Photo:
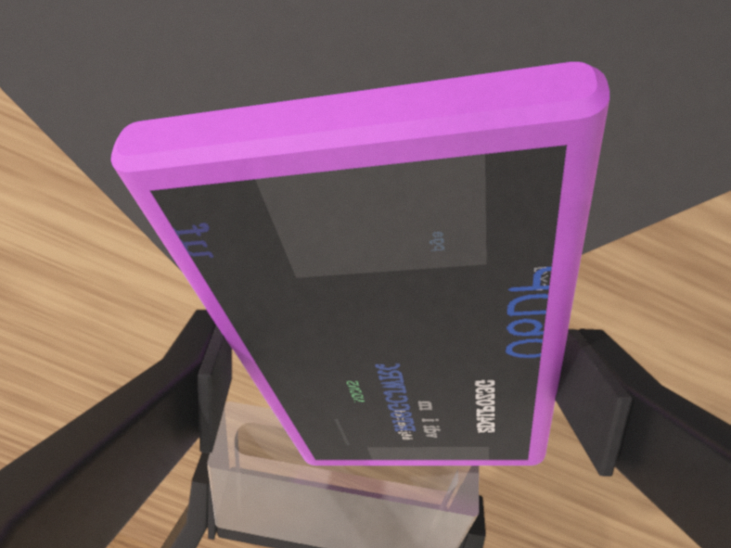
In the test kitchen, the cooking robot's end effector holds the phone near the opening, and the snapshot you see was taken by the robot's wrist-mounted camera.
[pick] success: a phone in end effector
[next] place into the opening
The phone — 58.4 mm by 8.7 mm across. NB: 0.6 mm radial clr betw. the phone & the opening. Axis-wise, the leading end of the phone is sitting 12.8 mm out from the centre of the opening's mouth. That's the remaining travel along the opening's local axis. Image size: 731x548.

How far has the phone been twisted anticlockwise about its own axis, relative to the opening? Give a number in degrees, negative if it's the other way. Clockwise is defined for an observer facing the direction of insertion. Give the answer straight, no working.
+5
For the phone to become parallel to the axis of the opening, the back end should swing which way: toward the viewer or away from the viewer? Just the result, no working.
Away
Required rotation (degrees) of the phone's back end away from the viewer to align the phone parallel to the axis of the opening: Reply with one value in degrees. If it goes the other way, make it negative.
+12
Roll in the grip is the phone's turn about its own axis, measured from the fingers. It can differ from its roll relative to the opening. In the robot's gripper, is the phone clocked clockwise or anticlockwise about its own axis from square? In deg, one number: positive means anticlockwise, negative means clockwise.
-1
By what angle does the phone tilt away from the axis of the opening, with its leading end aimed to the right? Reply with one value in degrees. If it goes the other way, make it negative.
+13
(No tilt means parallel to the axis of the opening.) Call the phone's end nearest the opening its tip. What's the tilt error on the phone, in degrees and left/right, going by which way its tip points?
13° right
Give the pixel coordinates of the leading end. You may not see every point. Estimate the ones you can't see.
[419, 450]
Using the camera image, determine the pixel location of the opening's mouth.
[344, 455]
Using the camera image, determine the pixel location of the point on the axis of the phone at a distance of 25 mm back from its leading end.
[409, 409]
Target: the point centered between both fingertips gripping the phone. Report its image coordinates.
[393, 353]
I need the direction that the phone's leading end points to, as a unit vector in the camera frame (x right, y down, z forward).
[0.24, 0.53, 0.81]
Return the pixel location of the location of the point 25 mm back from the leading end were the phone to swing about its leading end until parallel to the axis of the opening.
[439, 395]
